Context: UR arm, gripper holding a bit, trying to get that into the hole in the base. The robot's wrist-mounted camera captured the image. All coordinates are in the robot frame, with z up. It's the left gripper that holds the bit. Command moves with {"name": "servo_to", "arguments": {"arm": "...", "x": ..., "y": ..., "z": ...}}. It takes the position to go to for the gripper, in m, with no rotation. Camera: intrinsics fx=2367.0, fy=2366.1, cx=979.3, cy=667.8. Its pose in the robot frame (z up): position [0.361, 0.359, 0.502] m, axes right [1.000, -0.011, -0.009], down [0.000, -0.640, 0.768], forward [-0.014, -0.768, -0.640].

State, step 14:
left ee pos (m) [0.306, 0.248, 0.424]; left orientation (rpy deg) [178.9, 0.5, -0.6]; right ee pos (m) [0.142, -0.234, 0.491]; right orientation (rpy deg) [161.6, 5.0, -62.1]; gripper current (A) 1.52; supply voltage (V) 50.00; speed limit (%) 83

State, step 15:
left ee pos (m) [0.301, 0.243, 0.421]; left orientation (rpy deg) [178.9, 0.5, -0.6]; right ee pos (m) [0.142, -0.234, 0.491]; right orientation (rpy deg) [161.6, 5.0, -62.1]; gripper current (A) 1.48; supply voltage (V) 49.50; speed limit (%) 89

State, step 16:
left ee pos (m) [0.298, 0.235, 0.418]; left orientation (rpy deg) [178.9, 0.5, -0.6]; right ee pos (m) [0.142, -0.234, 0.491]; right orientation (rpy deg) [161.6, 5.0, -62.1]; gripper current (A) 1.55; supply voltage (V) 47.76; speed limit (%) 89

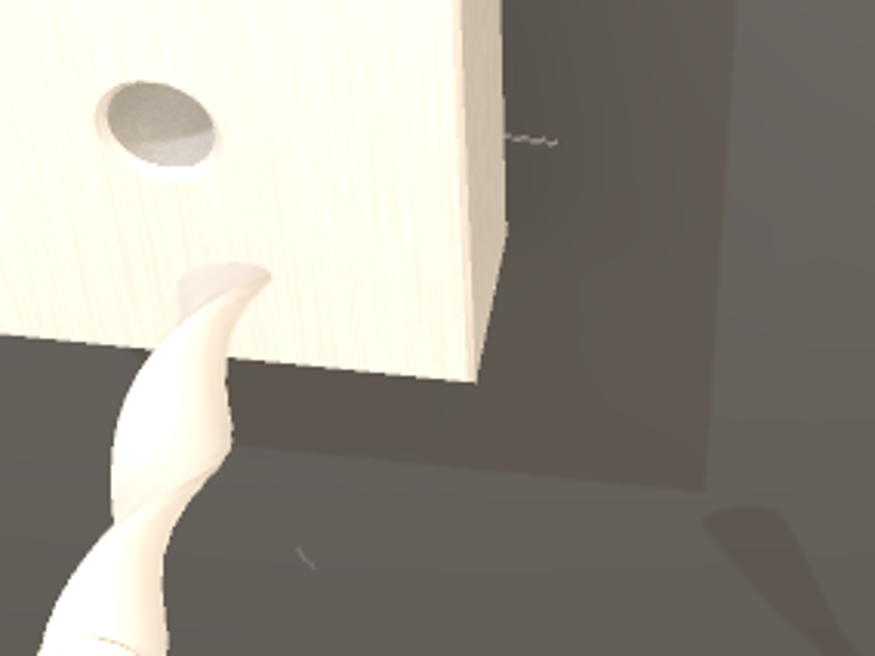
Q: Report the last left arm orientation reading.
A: [178.9, 0.5, -0.6]
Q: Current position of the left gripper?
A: [0.298, 0.235, 0.418]
